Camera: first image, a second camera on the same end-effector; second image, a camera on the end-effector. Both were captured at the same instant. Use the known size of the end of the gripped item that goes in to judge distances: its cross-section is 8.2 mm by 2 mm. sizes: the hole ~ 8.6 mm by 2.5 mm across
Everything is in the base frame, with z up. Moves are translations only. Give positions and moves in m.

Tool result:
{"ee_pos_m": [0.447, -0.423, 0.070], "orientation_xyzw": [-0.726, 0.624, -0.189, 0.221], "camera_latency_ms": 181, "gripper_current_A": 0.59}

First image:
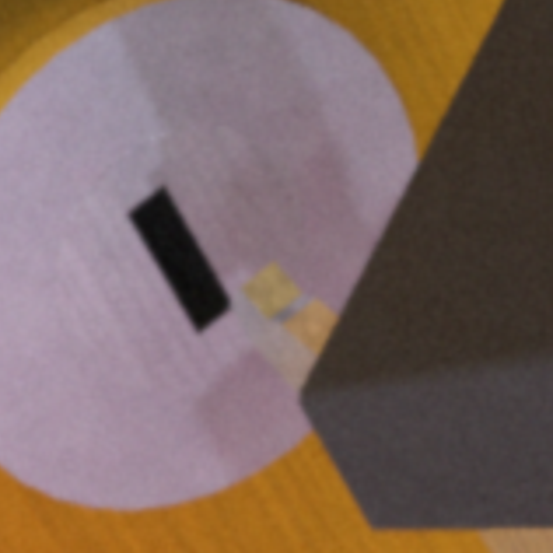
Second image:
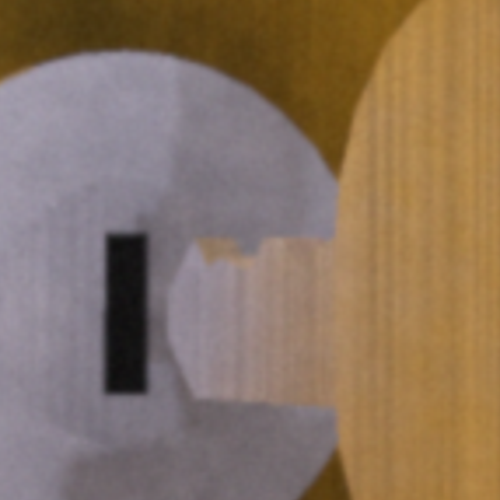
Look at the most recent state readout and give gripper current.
0.59 A
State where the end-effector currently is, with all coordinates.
[0.447, -0.423, 0.070]
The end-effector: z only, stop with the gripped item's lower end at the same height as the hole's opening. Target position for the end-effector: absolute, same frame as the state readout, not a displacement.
[0.447, -0.423, 0.062]
